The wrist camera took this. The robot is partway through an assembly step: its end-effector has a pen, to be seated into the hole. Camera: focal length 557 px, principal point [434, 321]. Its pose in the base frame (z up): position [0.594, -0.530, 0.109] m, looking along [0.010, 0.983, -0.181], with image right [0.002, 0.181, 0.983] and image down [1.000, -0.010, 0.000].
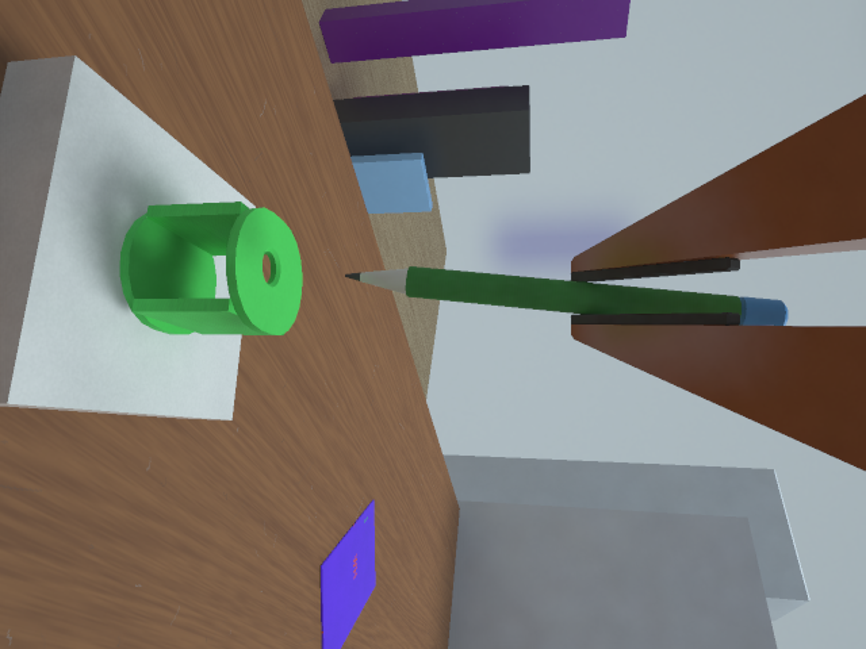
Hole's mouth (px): [271, 267]
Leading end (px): [345, 275]
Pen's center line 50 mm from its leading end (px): [553, 295]
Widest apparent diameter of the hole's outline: 33 px
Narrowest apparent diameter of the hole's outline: 15 px
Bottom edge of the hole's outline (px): [272, 283]
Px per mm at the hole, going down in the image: 4.1
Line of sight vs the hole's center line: 63°
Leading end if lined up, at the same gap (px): [343, 266]
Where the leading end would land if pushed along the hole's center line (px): [274, 276]
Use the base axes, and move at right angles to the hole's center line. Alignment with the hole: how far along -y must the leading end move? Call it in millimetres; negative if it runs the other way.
1.5
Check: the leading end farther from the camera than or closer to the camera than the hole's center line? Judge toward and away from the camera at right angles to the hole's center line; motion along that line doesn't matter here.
Farther
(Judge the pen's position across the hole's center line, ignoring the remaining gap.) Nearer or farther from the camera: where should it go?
nearer
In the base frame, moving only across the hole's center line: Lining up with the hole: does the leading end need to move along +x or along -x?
-x
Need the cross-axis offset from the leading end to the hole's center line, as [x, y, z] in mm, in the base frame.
[-2.2, -1.5, 0.0]
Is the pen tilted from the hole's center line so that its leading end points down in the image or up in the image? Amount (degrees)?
Up, 6°
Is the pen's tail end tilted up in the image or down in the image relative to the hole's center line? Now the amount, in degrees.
Down, 6°
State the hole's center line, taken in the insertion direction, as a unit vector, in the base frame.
[0.00, 0.00, -1.00]
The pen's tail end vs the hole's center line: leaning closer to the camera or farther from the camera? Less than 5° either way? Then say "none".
none
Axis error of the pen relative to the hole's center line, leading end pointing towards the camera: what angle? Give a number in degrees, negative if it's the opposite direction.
3
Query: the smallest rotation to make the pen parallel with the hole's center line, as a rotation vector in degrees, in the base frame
[3, -6, 0]
